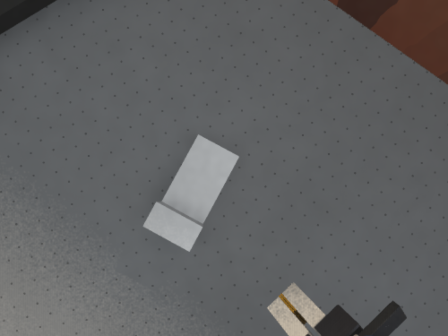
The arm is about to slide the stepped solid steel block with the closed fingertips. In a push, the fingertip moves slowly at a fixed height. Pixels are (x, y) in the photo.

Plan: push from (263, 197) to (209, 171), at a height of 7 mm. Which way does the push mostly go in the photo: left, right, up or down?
left

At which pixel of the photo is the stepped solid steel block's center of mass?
(185, 205)

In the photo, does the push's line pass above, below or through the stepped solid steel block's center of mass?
Above it

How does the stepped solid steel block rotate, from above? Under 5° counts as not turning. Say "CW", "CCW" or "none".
CCW
